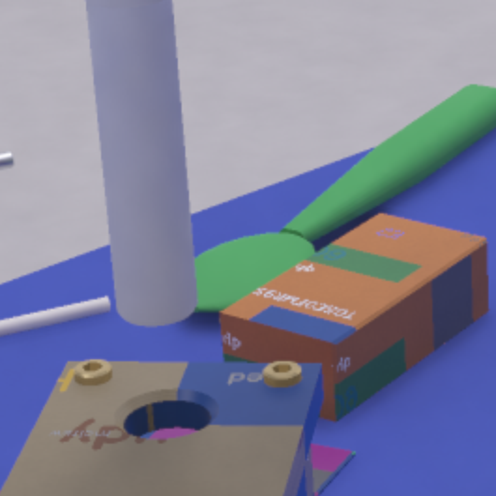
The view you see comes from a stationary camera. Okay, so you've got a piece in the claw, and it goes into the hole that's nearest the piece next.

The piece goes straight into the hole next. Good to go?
Yes. It's lined up and straight, so slide it straight in.
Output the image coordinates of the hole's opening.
(166, 413)
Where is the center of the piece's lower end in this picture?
(157, 310)
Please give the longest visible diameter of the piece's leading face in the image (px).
73 px
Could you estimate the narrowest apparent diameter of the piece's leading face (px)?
31 px
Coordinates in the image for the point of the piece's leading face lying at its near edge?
(159, 325)
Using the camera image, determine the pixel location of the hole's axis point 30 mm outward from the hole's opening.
(150, 236)
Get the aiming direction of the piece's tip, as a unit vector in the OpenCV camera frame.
[0.03, 0.92, 0.39]
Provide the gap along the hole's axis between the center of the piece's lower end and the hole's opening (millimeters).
17.7 mm
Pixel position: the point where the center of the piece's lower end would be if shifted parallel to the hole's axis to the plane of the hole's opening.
(167, 413)
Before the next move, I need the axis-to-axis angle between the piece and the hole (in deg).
0°
